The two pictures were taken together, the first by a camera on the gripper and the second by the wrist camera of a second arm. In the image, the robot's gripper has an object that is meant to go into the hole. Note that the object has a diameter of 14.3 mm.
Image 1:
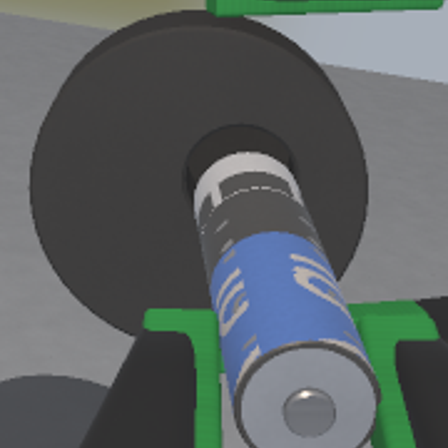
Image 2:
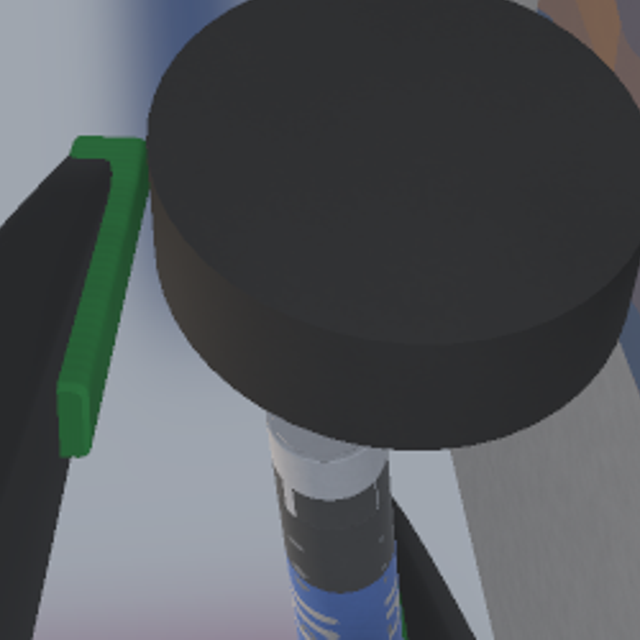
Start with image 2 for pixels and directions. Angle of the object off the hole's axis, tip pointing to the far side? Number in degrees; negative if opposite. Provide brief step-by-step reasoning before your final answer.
Tip at (324, 408)
30 mm back along its center line: (341, 560)
If it were straight, that would be at (319, 541)
The difference has a component of 17.2 px to the near side
At about 7.54 px/mm, that's 17.2 / 7.54 = 2.3 mm
Its rear end leans asin(2.3 / 30) = 4° that way, so its tip points to the far side
Answer: 4
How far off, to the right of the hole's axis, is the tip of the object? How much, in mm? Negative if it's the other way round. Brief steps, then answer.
Tip at (324, 408), hole at (369, 284)
Gap along the axis ≈ 23.5 mm
Pushed straight in, it lands at (329, 281)
Its miss has a component of 39.6 px left
Scale that way ≈ 9.2 px/mm
Offset = 39.6 / 9.2 = 4.3 mm
Answer: -4.3
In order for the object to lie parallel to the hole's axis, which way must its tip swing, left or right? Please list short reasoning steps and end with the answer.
Tip at (324, 408)
30 mm back along its center line: (341, 560)
If it were straight, that would be at (319, 541)
The difference has a component of 23.9 px right
At about 7.62 px/mm, that's 23.9 / 7.62 = 3.1 mm
Its rear end leans asin(3.1 / 30) = 6° that way, so its tip points left
Answer: Right
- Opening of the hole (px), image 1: (240, 180)
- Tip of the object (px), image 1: (246, 200)
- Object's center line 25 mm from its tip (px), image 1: (271, 286)
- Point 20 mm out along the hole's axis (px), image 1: (245, 222)
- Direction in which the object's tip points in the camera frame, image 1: [0.03, -0.28, 0.96]
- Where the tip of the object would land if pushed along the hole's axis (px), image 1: (240, 154)
